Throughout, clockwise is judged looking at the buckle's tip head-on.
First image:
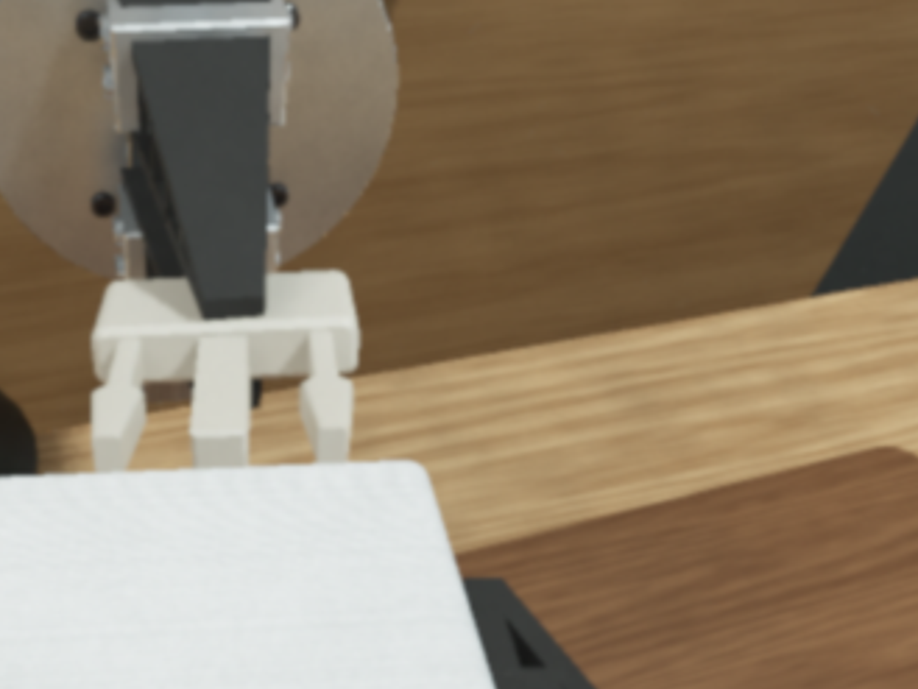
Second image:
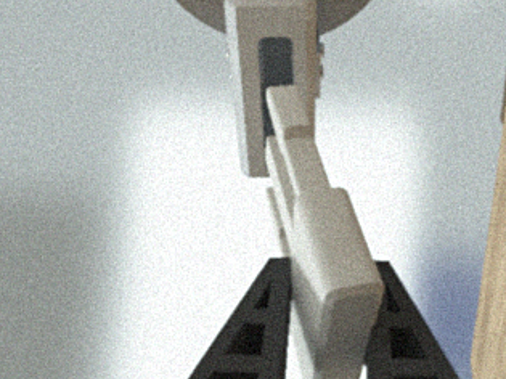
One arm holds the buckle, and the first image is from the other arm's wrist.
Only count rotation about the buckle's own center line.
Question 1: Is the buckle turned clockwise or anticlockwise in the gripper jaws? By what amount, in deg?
anticlockwise, 4°
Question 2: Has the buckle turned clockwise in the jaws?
no
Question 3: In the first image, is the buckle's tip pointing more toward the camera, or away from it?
toward
